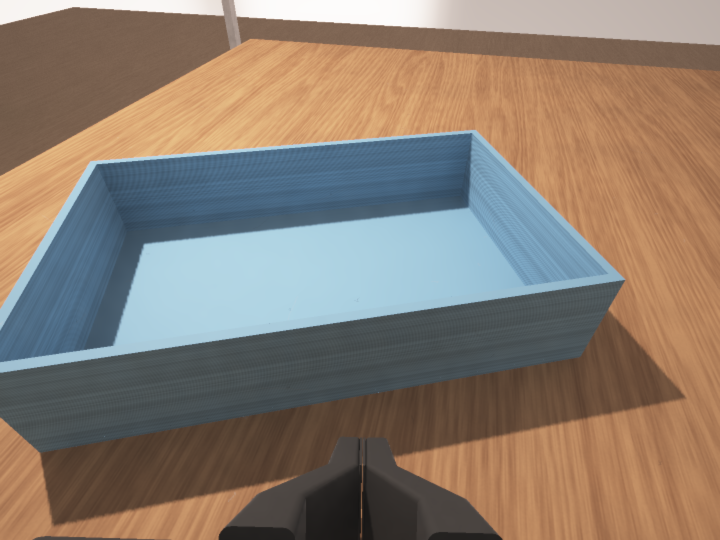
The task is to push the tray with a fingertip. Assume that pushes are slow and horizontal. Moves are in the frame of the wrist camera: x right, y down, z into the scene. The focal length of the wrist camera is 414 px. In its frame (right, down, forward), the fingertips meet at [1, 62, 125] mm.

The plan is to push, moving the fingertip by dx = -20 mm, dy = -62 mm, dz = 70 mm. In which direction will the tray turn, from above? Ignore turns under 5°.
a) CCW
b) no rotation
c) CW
b

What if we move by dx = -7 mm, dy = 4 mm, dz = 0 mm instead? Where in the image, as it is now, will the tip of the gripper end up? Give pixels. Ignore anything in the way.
[337, 489]

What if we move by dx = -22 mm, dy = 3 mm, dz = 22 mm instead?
[298, 453]
